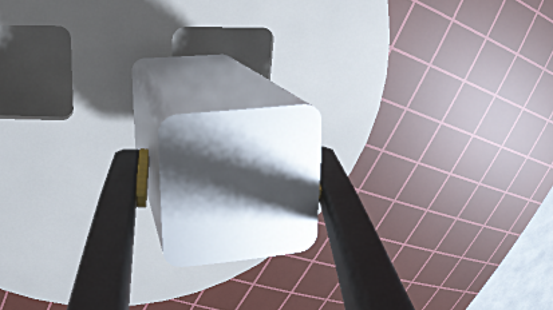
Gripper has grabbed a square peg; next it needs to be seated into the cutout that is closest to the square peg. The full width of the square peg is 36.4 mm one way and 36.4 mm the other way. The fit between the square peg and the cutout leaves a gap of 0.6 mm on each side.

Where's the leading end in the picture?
(184, 106)
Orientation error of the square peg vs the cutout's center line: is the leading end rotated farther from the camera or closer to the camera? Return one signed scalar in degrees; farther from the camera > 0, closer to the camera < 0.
10
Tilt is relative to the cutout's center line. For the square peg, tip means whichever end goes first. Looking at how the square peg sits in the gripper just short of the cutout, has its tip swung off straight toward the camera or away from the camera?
Its tip has swung 10° away from the camera.
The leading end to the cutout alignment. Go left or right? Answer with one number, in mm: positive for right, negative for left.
16
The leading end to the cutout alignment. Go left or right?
right
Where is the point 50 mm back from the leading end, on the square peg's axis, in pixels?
(214, 148)
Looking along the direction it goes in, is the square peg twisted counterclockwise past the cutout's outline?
Yes.
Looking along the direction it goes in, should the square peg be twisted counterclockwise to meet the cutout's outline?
No.
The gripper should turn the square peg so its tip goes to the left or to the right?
So the tip goes to the right.
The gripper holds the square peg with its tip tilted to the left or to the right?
The tip is tilted to the left.
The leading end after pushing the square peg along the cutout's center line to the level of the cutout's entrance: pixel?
(182, 94)
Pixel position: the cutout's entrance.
(221, 75)
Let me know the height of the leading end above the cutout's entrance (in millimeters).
11 mm
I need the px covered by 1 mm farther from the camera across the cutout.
2.5
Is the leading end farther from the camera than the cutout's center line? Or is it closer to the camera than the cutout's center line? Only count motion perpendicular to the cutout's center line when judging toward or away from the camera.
farther
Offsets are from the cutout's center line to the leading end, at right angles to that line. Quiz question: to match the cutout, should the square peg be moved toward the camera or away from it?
Toward it
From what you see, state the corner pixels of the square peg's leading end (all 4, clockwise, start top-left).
(131, 58), (233, 53), (234, 151), (135, 158)
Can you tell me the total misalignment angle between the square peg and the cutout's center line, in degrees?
12 degrees
